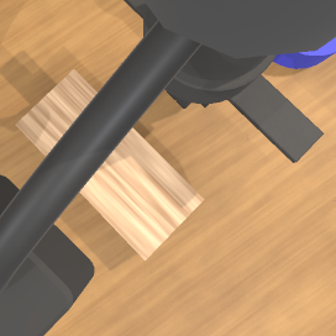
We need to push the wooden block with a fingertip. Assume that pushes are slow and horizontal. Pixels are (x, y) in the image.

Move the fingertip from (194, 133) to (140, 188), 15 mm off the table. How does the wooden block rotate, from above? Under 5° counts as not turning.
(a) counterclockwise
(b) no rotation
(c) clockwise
c
